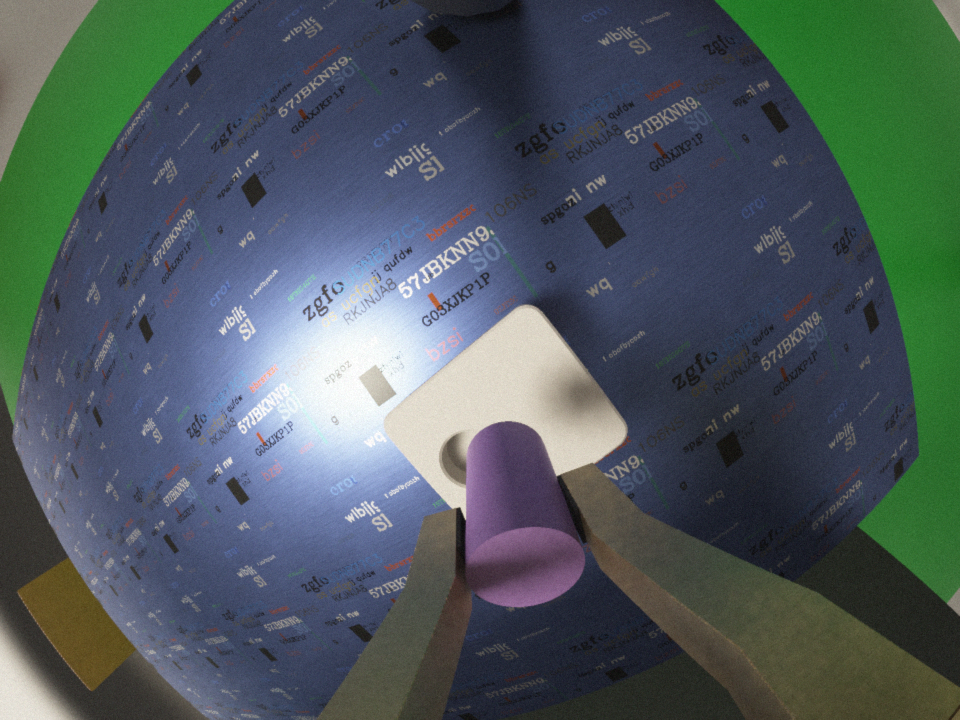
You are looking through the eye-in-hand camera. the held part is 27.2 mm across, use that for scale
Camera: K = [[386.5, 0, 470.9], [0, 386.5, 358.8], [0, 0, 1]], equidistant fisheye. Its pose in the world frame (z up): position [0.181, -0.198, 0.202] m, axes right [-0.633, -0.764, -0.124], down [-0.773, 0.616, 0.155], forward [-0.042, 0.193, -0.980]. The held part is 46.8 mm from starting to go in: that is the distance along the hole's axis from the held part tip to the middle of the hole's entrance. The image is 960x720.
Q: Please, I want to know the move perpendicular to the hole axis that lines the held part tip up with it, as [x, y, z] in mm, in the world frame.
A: [-6.0, 28.3, 0.0]
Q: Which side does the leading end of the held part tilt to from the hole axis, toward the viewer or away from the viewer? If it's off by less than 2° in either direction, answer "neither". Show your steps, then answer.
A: Leading end at (506, 457)
50 mm back along its center line: (524, 562)
If it were straight, that would be at (497, 543)
The difference has a component of 15.2 px away from the viewer
At about 3.43 px/mm, that's 15.2 / 3.43 = 4.4 mm
Its rear end leans asin(4.4 / 50) = 5° that way, so its leading end points toward the viewer
=> Toward
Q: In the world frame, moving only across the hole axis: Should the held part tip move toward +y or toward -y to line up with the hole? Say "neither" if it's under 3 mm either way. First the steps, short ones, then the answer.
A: Move to the right ≈ -13.4 mm, along [-0.77, -0.64, 0.00]
Move away from the viewer ≈ 25.6 mm, along [-0.64, 0.77, 0.00]
y: -13.4 × -0.64 + 25.6 × 0.77 = 28.3 mm
=> +y
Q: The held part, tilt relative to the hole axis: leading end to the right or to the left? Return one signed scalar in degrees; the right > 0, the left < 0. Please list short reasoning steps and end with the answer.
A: Leading end at (506, 457)
50 mm back along its center line: (524, 562)
If it were straight, that would be at (497, 543)
The difference has a component of 32.1 px to the right
At about 4.37 px/mm, that's 32.1 / 4.37 = 7.3 mm
Its rear end leans asin(7.3 / 50) = 8° that way, so its leading end points to the left
=> -8
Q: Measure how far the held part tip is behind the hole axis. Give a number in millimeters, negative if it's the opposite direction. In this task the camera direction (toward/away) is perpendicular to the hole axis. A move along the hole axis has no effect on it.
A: -25.6
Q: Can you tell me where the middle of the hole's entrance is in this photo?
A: (471, 460)
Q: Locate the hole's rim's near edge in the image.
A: (477, 432)
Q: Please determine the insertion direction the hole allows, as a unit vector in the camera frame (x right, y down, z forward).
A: [0.12, -0.15, 0.98]
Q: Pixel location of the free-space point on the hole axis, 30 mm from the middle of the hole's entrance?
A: (462, 489)
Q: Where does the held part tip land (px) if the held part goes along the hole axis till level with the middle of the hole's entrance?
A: (510, 416)
